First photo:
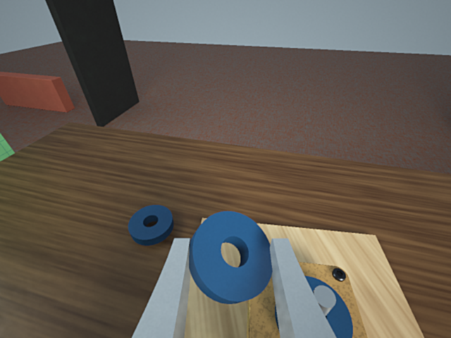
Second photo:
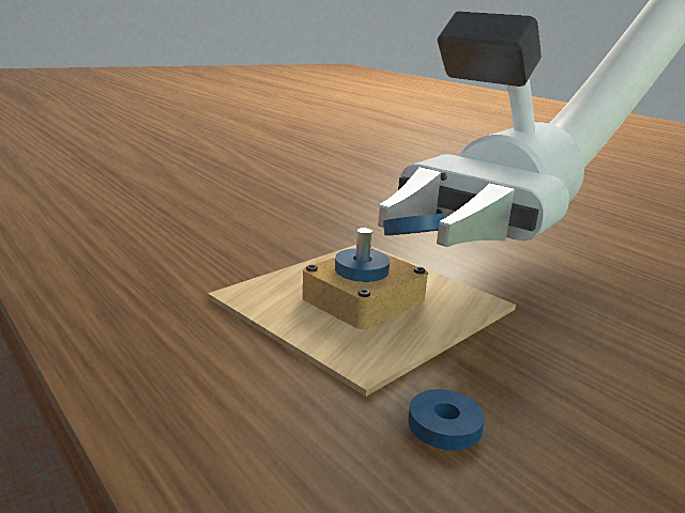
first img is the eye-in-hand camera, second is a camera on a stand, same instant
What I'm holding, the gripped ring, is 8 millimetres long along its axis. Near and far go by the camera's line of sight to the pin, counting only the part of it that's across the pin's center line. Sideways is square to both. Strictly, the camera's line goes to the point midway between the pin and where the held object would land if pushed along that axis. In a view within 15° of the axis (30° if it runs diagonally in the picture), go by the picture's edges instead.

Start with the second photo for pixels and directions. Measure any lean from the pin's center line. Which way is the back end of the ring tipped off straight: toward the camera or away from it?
The back end is tipped away from the camera.
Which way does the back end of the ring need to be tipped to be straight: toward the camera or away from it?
The back end needs to be tipped toward the camera.
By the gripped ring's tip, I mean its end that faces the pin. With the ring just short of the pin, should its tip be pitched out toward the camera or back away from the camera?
Back away from the camera
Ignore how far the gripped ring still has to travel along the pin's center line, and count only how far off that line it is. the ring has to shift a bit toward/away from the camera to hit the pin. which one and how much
away, 30 mm
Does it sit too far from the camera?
No.
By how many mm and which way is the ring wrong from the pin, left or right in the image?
28 mm right
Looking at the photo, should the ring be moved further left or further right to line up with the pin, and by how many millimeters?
Further left, 28 mm
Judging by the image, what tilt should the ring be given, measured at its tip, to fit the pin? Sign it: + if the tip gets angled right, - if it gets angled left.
-11°
